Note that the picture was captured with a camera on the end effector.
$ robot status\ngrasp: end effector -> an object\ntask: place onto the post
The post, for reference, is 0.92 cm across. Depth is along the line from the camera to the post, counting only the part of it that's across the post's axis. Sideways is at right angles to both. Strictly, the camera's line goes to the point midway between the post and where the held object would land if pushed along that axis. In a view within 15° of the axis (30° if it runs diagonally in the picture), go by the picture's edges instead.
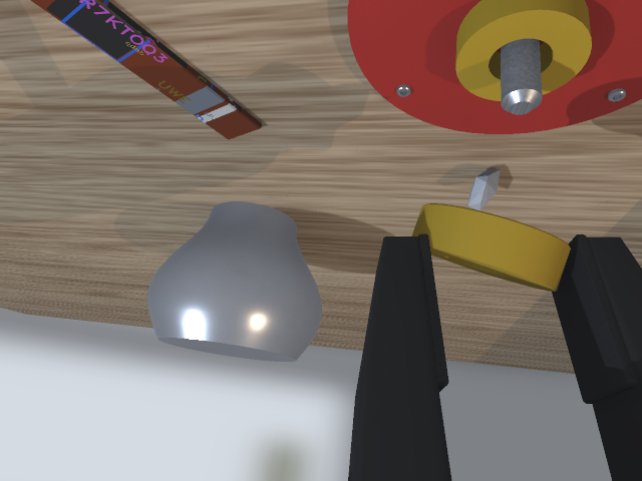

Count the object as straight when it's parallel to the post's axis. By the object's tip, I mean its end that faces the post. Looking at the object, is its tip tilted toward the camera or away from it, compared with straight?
toward

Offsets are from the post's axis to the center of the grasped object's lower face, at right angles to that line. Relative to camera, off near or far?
Near

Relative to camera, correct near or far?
Far
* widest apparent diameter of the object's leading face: 153 px
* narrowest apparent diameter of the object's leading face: 23 px
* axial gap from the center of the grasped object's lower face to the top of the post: 32.4 mm
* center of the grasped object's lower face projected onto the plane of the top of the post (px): (491, 104)
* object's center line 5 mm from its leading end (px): (484, 249)
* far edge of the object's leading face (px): (498, 239)
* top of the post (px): (521, 108)
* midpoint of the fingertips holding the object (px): (490, 251)
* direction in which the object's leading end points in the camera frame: [0.32, -0.95, 0.01]

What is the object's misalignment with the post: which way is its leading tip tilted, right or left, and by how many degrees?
Right, 18 degrees

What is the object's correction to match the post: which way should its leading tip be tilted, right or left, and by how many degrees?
Left, 18 degrees
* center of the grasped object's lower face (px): (491, 227)
